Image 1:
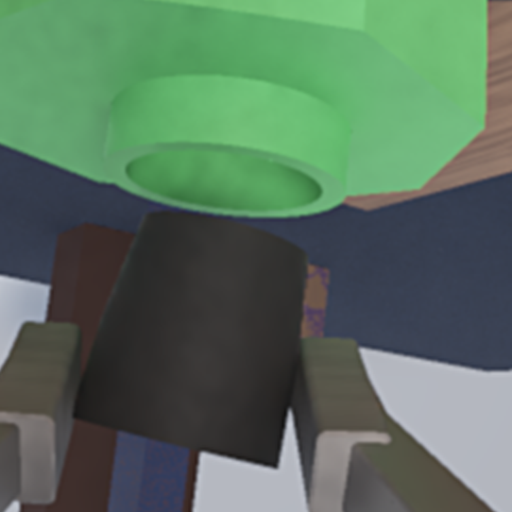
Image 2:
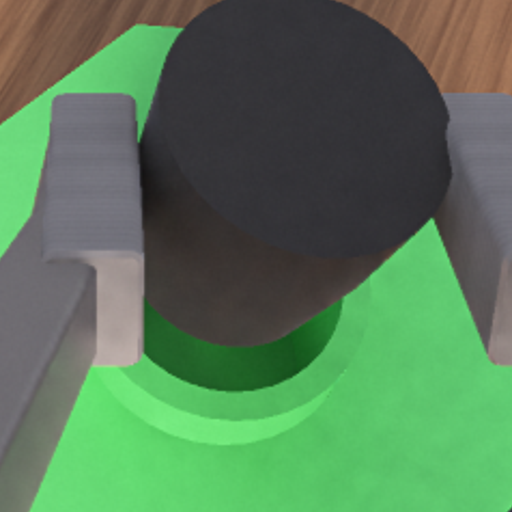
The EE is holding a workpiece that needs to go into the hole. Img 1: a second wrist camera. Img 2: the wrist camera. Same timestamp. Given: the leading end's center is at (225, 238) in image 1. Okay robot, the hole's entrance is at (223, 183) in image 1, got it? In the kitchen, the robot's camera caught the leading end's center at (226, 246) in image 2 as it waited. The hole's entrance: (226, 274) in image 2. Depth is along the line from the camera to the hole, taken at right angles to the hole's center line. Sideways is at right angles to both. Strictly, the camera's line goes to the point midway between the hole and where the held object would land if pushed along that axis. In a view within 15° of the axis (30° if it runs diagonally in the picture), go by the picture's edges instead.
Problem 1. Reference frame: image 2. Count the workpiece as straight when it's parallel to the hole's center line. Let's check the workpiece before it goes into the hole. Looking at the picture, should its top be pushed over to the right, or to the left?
Left
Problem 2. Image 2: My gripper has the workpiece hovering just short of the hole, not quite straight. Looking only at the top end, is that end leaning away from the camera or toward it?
Away from the camera.
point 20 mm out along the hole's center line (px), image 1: (210, 297)
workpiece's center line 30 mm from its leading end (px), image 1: (181, 411)
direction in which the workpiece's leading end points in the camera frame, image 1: [0.25, -0.96, 0.16]
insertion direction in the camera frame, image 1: [0.12, -0.97, 0.19]
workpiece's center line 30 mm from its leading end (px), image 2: (293, 138)
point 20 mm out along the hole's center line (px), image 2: (248, 214)
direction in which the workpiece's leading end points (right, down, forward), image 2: [-0.19, 0.56, 0.81]
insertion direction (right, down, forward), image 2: [-0.07, 0.55, 0.83]
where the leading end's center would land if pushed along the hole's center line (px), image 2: (216, 273)
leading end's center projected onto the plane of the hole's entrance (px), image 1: (231, 184)
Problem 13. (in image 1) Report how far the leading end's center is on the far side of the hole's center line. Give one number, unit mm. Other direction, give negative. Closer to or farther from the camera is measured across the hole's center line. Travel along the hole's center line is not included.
0.0
